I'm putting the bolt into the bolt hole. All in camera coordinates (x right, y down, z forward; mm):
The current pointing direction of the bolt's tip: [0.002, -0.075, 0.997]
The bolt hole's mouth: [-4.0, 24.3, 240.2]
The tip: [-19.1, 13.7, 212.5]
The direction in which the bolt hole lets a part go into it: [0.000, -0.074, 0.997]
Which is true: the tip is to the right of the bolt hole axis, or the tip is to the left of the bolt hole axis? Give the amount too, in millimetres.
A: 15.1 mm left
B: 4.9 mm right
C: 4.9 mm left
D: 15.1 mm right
A
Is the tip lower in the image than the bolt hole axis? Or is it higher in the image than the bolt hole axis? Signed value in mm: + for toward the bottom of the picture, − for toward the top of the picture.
-12.7
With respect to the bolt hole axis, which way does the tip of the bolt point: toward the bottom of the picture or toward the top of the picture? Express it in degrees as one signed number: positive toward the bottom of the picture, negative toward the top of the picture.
0
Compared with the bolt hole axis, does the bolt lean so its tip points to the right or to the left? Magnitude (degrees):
0°
